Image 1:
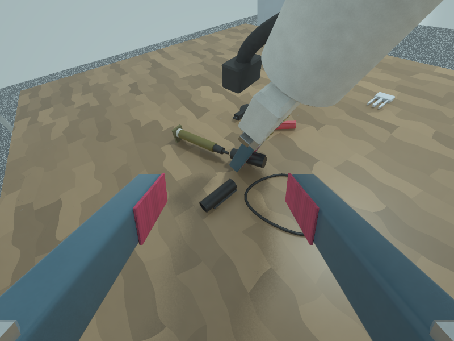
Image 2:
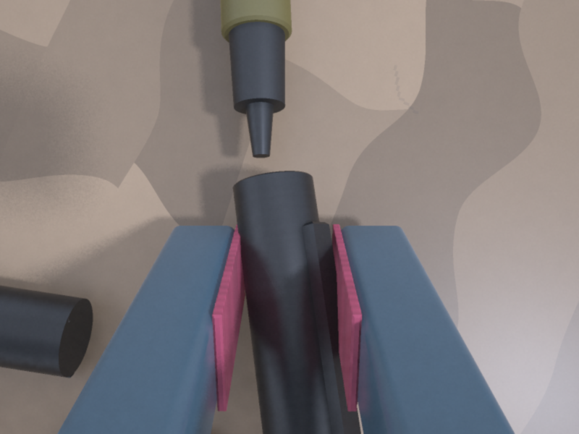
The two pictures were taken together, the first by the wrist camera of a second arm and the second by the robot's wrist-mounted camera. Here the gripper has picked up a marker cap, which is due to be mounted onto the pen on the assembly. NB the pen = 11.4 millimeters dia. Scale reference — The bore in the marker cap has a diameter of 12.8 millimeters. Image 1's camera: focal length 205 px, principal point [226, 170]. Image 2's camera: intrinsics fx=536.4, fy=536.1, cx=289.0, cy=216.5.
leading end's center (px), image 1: [232, 153]
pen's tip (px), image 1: [228, 153]
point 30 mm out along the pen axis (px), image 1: [246, 160]
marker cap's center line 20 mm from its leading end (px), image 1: [244, 156]
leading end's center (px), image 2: [272, 182]
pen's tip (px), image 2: [261, 156]
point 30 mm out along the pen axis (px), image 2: [267, 310]
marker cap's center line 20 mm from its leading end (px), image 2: [286, 285]
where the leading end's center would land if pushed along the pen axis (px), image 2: [271, 154]
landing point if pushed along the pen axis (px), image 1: [229, 152]

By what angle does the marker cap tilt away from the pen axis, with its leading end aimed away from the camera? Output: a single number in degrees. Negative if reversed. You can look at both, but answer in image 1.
-1

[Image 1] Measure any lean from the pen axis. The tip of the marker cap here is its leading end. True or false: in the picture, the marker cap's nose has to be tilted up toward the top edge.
True

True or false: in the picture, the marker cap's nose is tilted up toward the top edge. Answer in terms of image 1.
False

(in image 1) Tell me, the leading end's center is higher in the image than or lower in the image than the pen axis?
higher

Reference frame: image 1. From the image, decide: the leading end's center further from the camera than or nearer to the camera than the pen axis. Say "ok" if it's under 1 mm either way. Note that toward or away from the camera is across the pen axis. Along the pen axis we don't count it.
ok
